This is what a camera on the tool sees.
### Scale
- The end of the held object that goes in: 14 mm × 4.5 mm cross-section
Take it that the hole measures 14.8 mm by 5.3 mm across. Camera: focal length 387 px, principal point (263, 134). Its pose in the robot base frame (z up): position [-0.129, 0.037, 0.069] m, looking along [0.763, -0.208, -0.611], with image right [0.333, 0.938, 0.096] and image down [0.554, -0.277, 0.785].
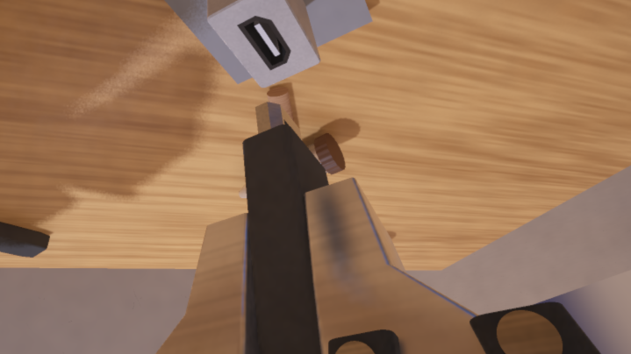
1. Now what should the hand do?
It's lined up and straight, so slide it straight in.

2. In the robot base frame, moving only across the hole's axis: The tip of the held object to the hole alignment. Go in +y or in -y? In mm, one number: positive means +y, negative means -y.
0.0

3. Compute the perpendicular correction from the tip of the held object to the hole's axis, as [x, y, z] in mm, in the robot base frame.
[0.0, 0.0, 0.0]

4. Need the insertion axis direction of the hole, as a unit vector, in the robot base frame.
[0.00, 0.00, -1.00]

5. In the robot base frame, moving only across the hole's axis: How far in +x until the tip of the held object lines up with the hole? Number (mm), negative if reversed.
0.0

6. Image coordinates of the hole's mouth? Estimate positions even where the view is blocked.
(268, 42)

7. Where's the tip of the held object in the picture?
(280, 120)

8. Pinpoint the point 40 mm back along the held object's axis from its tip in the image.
(314, 329)

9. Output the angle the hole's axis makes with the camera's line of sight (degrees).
39 degrees

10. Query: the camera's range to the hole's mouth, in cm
9.9 cm

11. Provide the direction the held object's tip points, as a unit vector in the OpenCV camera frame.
[-0.10, -0.79, 0.61]

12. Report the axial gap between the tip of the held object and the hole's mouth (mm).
25.5 mm

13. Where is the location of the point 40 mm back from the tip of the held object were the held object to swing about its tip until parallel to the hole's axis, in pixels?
(314, 329)

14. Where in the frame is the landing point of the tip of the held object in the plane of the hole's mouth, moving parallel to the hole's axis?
(268, 42)
